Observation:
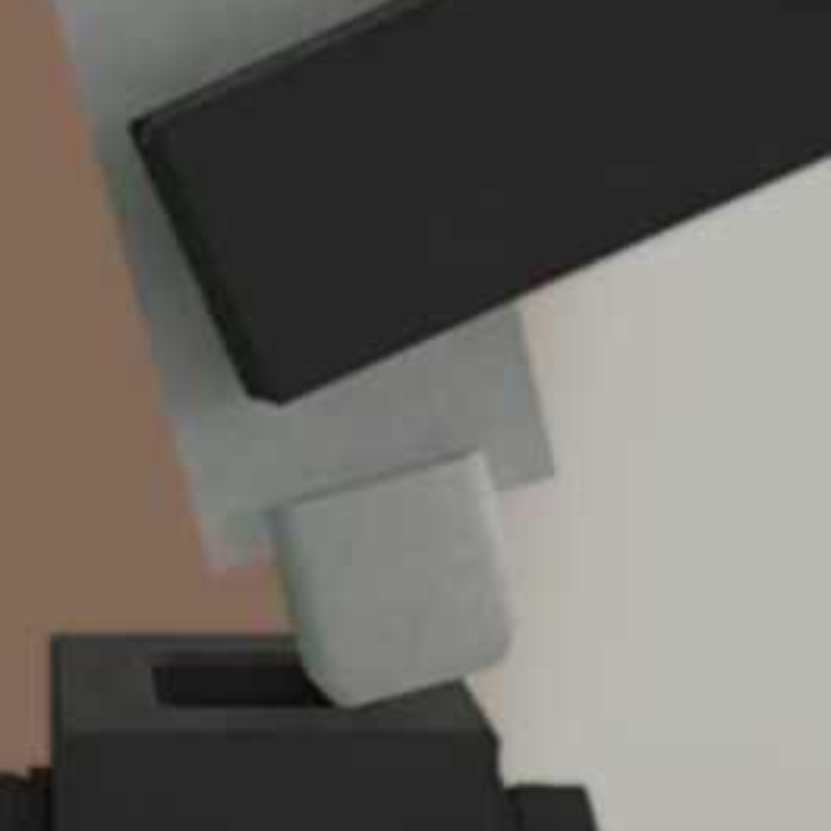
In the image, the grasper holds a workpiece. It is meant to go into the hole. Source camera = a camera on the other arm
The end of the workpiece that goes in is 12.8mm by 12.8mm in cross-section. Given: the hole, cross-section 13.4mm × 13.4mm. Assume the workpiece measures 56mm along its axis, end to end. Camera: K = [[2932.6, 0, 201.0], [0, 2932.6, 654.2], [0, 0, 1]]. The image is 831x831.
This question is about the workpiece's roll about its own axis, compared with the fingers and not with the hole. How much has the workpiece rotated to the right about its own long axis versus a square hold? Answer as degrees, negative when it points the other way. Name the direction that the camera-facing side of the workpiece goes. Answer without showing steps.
-1
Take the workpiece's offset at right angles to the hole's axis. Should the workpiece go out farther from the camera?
Yes
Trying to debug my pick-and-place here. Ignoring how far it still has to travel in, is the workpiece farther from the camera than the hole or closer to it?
Closer
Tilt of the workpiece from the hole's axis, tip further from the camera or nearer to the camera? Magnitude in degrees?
further, 7 deg
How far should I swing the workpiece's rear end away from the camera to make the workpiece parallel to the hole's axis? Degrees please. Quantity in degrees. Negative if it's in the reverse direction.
7
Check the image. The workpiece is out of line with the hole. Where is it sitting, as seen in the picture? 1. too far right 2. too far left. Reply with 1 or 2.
1
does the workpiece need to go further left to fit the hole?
yes
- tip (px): [413, 658]
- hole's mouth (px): [260, 678]
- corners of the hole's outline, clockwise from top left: [149, 654], [354, 653], [379, 704], [159, 705]
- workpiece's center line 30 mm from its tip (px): [289, 173]
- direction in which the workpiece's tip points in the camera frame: [0.26, 0.91, 0.32]
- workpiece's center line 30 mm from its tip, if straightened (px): [429, 148]
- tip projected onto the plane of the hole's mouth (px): [411, 714]
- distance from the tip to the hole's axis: 12.2 mm
